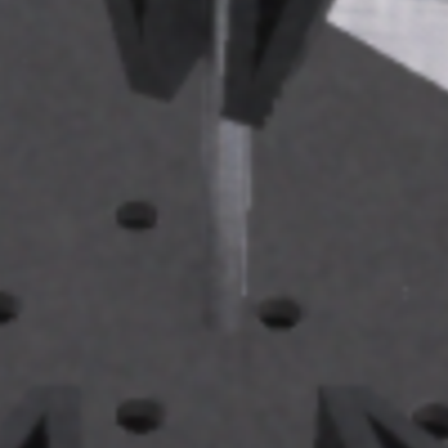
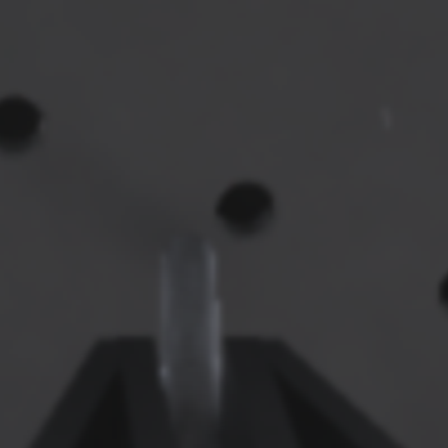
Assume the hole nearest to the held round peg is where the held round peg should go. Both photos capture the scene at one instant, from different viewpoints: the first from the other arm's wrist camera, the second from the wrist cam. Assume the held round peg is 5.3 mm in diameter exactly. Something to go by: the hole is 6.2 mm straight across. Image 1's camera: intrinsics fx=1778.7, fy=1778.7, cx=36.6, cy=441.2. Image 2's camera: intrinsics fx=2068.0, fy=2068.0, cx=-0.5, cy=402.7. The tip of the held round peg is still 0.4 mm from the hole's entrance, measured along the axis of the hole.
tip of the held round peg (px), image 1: (224, 320)
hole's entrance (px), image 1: (279, 310)
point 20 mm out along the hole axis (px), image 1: (296, 195)
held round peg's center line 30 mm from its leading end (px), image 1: (226, 136)
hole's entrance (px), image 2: (245, 210)
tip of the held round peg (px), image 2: (189, 257)
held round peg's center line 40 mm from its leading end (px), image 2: (191, 429)
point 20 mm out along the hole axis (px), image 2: (267, 286)
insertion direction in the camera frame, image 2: [0.00, -0.45, 0.89]
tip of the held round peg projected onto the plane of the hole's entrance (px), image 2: (189, 256)
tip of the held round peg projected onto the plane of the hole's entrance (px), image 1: (223, 322)

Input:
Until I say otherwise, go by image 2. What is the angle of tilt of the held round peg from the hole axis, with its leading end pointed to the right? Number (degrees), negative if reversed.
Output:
+4

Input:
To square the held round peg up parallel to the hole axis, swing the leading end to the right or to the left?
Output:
left

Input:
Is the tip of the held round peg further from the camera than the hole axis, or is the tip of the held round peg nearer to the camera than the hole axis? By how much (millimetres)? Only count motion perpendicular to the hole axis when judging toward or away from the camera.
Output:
further, 3.4 mm
